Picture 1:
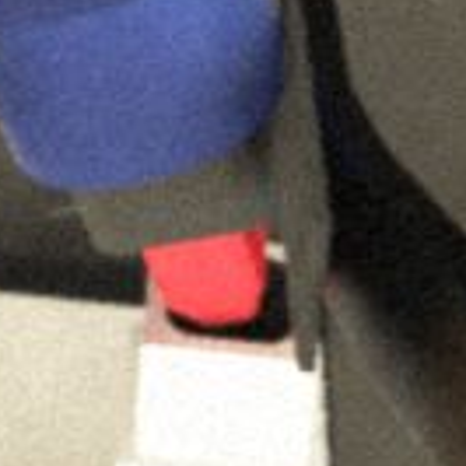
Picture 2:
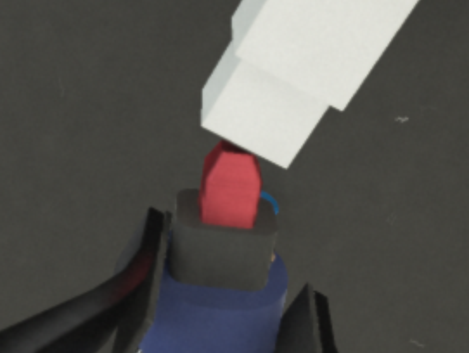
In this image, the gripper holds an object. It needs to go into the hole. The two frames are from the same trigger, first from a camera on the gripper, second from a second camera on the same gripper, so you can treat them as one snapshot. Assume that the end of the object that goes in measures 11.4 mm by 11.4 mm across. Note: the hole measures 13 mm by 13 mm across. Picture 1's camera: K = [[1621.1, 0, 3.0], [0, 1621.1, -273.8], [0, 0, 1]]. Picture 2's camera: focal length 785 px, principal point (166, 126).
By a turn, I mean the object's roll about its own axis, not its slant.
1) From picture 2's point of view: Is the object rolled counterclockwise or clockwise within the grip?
Counterclockwise

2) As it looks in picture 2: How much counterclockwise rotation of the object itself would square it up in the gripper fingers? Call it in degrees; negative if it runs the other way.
-5

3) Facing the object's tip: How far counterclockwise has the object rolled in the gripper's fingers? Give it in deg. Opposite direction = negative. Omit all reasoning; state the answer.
5
